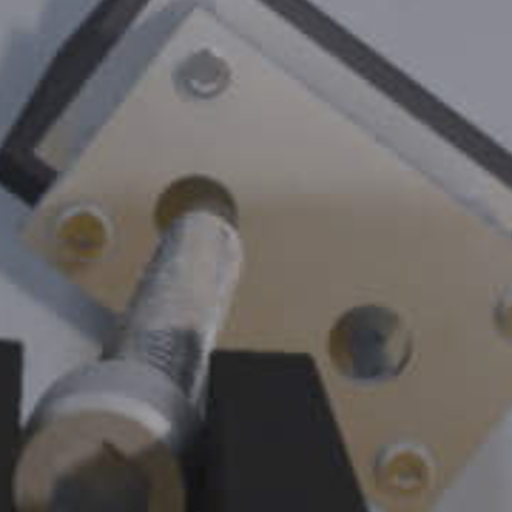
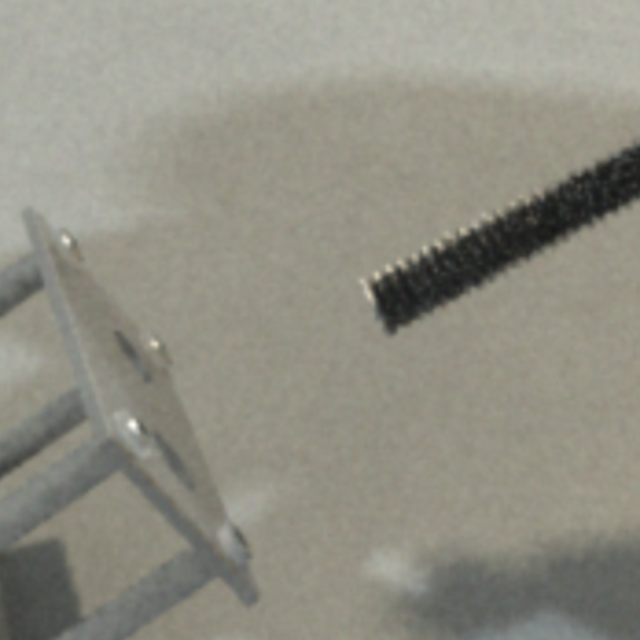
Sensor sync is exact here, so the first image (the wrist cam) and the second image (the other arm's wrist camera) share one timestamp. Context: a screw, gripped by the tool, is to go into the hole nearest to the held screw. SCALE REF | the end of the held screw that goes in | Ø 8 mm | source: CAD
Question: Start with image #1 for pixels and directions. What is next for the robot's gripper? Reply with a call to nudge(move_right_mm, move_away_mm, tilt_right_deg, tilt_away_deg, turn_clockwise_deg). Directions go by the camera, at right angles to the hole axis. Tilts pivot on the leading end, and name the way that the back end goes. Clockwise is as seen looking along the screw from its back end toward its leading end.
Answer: nudge(-0.3, 6.5, 8, 4, 0)
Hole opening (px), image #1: (195,216)
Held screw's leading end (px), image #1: (201,253)
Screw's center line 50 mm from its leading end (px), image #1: (113,463)
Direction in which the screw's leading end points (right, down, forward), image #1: [0.13, -0.02, 0.99]
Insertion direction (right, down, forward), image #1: [-0.01, -0.07, 1.00]
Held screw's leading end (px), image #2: (374,308)
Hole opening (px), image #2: (174,461)
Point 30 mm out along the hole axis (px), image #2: (374,324)
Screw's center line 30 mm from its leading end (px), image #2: (602,189)
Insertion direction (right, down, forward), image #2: [-0.82, 0.57, 0.09]
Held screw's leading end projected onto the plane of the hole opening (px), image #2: (159,456)
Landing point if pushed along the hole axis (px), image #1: (193,157)
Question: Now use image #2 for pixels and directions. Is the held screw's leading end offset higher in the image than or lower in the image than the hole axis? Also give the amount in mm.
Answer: Higher, 1.6 mm
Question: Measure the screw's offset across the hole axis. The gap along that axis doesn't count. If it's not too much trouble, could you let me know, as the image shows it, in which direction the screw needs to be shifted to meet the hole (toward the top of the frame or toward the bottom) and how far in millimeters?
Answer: Toward the bottom of the frame, 1.6 mm
